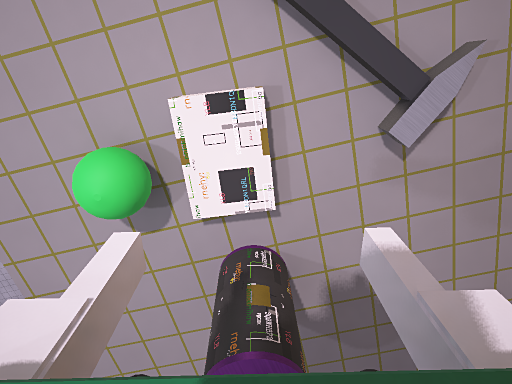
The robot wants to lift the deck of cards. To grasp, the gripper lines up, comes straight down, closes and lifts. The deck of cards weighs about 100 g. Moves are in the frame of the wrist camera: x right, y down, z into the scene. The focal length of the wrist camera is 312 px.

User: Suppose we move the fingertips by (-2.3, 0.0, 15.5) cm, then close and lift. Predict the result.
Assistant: It slips out as the fingers close.
